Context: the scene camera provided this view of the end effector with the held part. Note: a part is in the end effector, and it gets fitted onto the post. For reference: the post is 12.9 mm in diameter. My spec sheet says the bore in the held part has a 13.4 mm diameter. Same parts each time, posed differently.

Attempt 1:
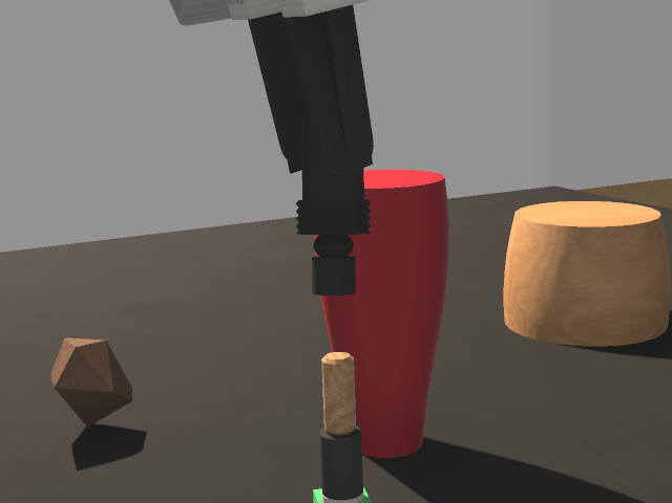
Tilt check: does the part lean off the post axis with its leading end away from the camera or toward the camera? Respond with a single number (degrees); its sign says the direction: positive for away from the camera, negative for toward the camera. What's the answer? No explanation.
-9
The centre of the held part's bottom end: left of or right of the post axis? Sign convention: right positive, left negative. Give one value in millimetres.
-0.6
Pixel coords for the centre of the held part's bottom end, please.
[333, 293]
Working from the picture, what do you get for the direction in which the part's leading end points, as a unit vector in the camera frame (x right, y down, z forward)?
[0.01, 1.00, 0.05]

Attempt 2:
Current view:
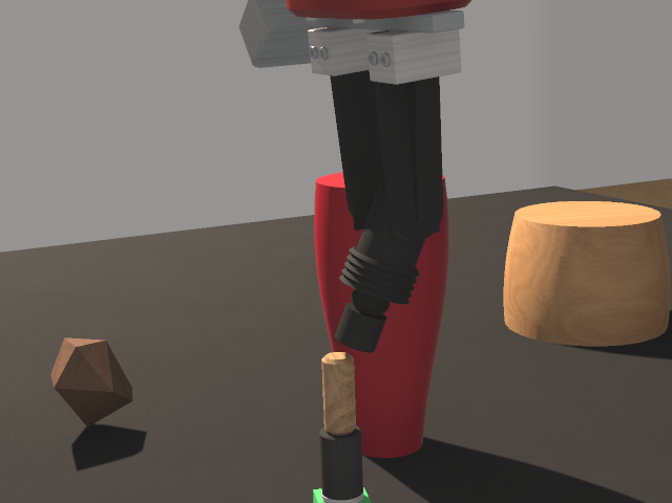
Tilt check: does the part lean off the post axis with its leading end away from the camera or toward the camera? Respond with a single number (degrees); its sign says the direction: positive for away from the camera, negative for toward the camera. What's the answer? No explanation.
-2
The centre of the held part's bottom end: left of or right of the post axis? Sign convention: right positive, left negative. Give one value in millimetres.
7.0
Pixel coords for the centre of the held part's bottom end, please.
[354, 343]
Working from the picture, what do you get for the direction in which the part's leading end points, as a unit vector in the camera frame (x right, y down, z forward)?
[-0.33, 0.93, 0.17]

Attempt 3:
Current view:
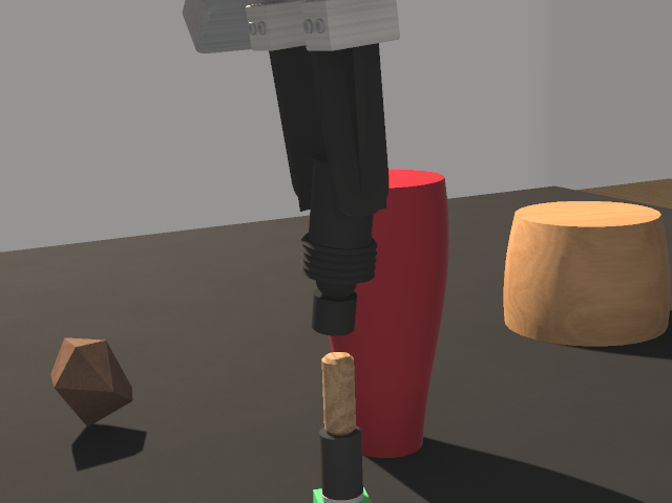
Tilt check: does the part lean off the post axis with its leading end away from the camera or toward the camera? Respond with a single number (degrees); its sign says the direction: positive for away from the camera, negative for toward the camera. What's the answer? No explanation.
5
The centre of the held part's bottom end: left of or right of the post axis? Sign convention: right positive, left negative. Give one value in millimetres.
-1.5
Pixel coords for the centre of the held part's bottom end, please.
[332, 327]
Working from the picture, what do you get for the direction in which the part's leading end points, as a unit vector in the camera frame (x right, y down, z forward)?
[-0.07, 0.95, 0.30]

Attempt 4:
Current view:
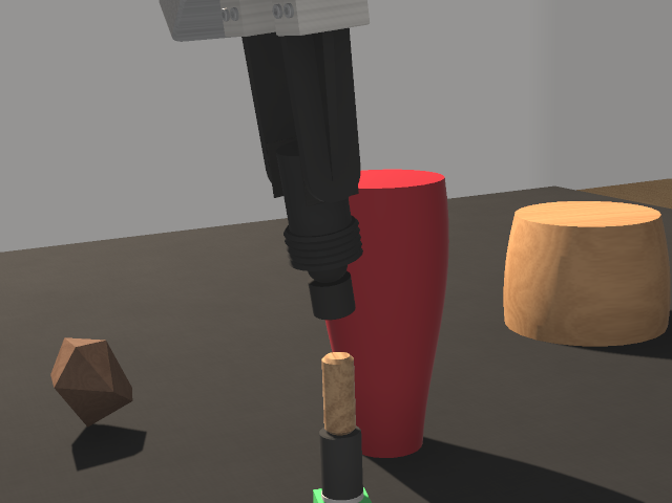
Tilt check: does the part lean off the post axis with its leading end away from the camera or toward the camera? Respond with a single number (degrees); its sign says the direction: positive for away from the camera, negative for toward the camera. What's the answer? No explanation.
8
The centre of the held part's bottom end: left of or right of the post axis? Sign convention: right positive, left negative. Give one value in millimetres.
-0.6
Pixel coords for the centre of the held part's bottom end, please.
[334, 310]
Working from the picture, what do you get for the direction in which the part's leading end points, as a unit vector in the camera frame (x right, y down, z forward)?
[0.15, 0.92, 0.35]

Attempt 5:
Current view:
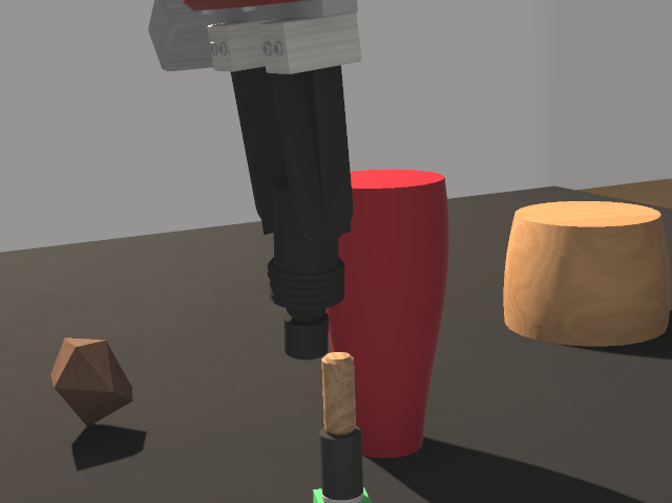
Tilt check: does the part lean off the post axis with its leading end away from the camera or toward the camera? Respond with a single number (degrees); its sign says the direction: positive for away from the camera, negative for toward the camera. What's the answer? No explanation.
8
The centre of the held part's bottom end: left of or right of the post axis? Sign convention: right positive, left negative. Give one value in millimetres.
-12.4
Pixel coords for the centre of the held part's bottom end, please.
[306, 350]
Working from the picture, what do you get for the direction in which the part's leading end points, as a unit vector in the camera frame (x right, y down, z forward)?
[-0.01, 0.94, 0.35]

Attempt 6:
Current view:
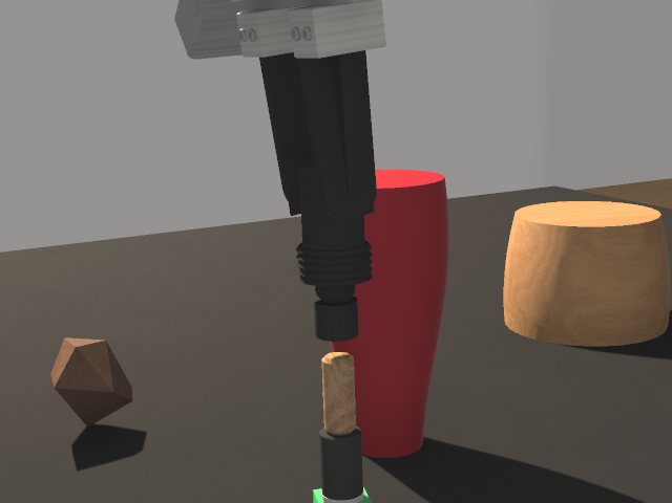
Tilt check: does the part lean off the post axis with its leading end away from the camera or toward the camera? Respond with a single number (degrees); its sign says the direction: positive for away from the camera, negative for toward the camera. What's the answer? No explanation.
0
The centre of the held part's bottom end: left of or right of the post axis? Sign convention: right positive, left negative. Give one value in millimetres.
0.0
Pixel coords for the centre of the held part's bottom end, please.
[336, 335]
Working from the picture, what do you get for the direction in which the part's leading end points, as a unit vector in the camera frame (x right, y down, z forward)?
[0.03, 0.98, 0.22]

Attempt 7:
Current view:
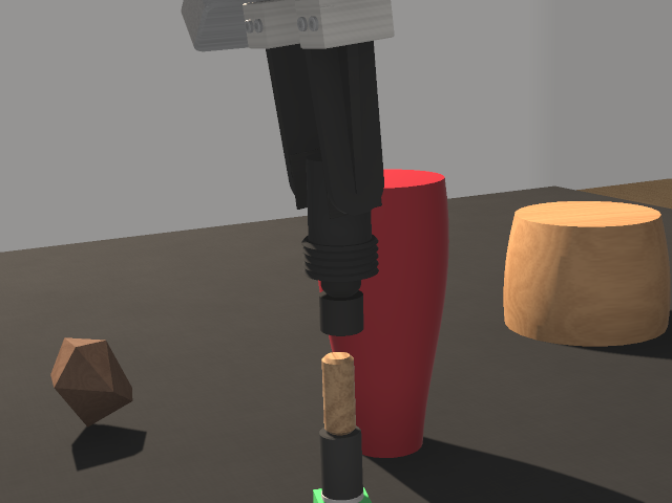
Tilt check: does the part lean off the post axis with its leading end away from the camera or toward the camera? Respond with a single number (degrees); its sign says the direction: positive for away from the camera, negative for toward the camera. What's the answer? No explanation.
2
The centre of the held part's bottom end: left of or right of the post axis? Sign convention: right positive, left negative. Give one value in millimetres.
2.1
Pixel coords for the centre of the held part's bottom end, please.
[341, 329]
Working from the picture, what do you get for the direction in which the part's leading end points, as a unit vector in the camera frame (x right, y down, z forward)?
[0.02, 0.97, 0.25]

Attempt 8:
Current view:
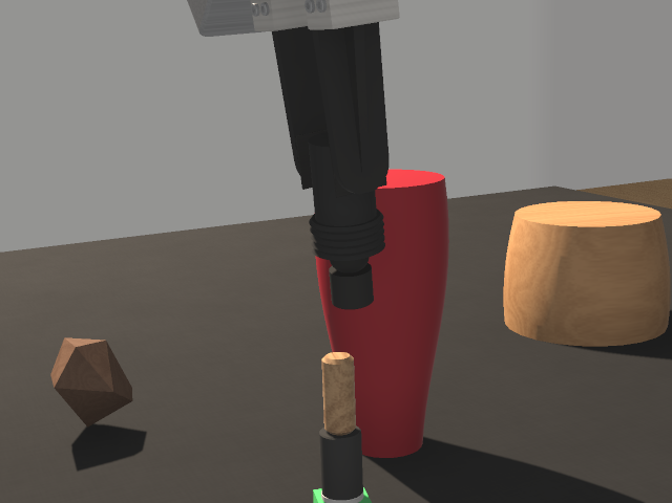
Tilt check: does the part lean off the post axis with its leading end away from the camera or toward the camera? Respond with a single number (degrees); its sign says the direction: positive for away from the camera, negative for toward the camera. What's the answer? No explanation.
9
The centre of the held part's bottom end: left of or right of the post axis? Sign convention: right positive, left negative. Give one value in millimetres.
6.9
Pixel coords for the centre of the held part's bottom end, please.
[352, 301]
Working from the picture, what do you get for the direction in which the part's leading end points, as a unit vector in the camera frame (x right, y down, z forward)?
[0.08, 0.93, 0.36]
